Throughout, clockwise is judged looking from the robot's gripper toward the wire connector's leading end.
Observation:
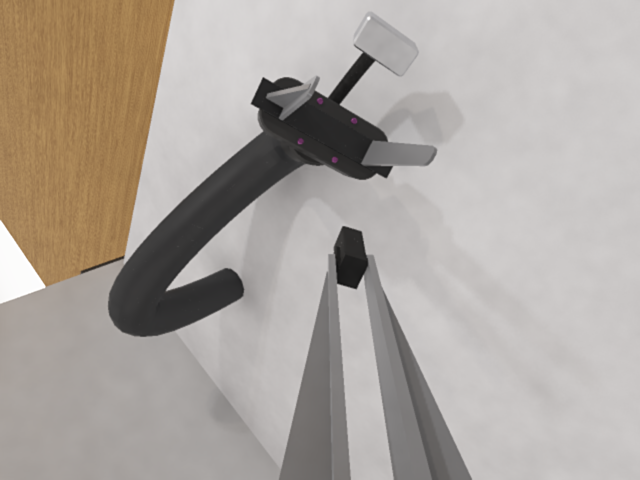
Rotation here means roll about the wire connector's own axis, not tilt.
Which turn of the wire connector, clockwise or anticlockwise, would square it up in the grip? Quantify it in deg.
anticlockwise, 17.7°
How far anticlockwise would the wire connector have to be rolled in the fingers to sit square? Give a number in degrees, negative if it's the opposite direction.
17.7
